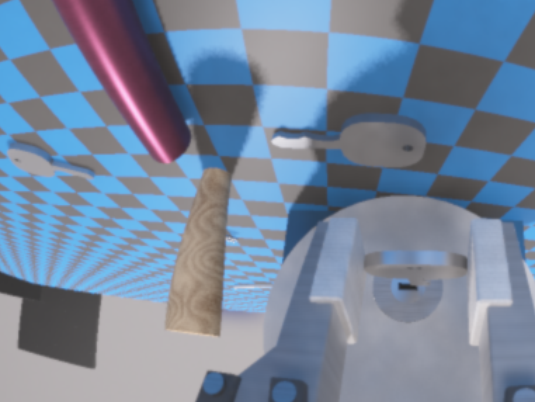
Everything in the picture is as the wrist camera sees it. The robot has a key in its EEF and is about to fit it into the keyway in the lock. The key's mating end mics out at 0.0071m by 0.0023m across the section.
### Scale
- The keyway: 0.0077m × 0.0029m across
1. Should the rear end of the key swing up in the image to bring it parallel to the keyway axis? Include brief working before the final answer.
Leading end at (421, 283)
50 mm back along its center line: (413, 258)
If it were straight, that would be at (440, 242)
The difference has a component of 15.6 px down in the image
At about 4.02 px/mm, that's 15.6 / 4.02 = 3.9 mm
Its rear end leans asin(3.9 / 50) = 4° that way, so its leading end points up in the image
So: yes
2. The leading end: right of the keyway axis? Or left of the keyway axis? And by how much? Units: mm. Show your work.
Leading end at (421, 283), keyway at (408, 286)
Gap along the axis ≈ 8.1 mm
Pushed straight in, it lands at (419, 287)
Its miss has a component of 11.3 px right
Scale that way ≈ 2.56 px/mm
Offset = 11.3 / 2.56 = 4.4 mm
So: 4.4 mm right
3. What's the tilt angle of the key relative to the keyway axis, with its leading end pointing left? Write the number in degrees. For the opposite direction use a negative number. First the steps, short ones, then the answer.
Leading end at (421, 283)
50 mm back along its center line: (413, 258)
If it were straight, that would be at (440, 242)
The difference has a component of 26.8 px left
At about 4.16 px/mm, that's 26.8 / 4.16 = 6.4 mm
Its rear end leans asin(6.4 / 50) = 7° that way, so its leading end points right
So: -7
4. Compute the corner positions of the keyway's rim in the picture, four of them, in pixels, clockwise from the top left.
(398, 282), (417, 283), (417, 290), (398, 290)
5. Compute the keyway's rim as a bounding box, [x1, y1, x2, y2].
[398, 282, 417, 290]
